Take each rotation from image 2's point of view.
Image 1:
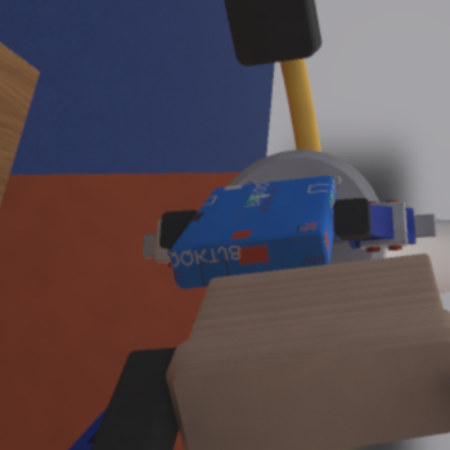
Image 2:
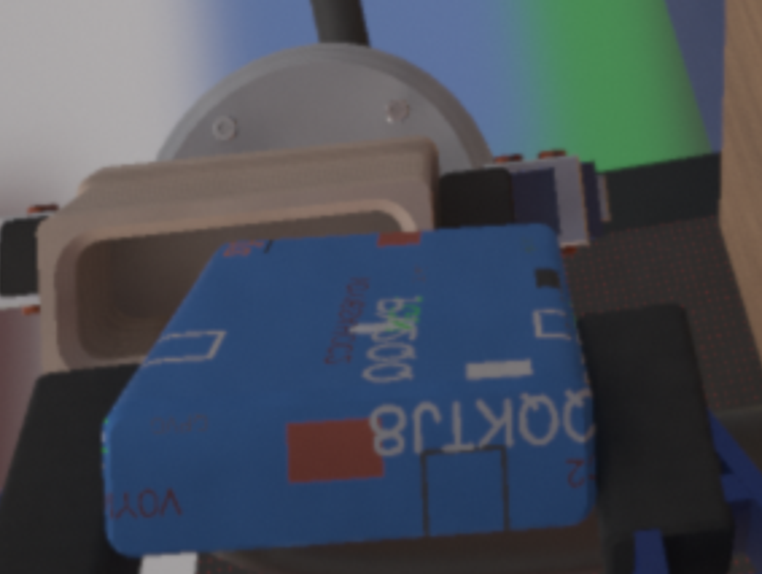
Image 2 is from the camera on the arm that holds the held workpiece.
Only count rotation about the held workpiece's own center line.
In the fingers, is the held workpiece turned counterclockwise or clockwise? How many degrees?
3° clockwise
